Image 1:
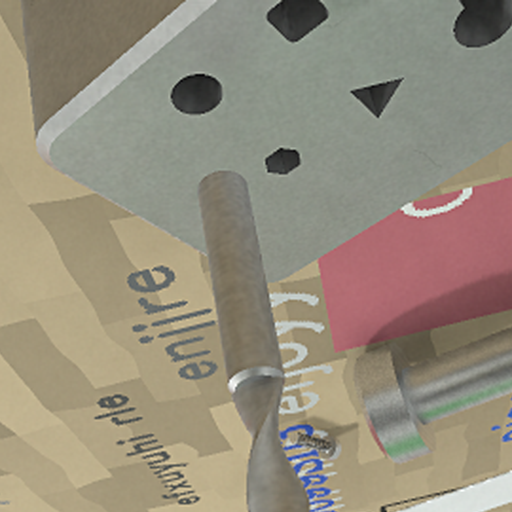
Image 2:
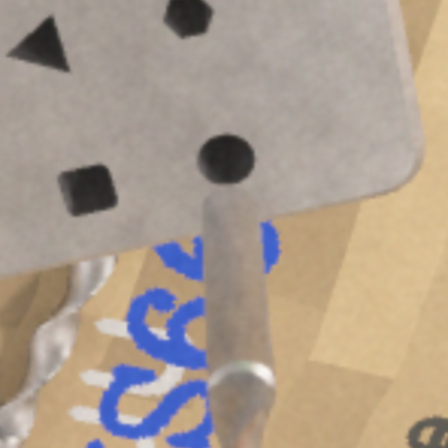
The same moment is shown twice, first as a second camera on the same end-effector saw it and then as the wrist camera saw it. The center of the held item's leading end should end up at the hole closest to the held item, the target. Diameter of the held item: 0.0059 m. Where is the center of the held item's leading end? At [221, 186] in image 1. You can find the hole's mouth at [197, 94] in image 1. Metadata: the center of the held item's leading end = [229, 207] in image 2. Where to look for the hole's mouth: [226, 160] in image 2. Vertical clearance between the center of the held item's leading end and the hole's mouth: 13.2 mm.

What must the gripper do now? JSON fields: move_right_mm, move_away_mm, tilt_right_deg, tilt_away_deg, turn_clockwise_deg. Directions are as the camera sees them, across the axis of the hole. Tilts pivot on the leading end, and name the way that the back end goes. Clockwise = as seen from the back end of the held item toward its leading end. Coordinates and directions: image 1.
{"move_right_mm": -0.6, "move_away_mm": -1.2, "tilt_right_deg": 2, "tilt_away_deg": 5, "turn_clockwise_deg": 0}
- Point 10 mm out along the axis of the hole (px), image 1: [210, 158]
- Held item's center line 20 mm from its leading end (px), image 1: [246, 324]
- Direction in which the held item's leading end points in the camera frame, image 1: [-0.17, -0.86, 0.48]
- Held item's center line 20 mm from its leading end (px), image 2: [238, 332]
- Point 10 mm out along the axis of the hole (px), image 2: [230, 204]
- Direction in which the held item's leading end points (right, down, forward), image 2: [-0.09, -0.56, 0.83]
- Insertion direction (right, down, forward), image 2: [-0.10, -0.48, 0.87]
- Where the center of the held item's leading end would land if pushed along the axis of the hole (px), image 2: [224, 148]
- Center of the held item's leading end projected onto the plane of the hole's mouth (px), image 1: [203, 101]
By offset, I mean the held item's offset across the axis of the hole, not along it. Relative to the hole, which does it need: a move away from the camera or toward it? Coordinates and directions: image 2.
away
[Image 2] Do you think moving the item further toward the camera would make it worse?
Yes
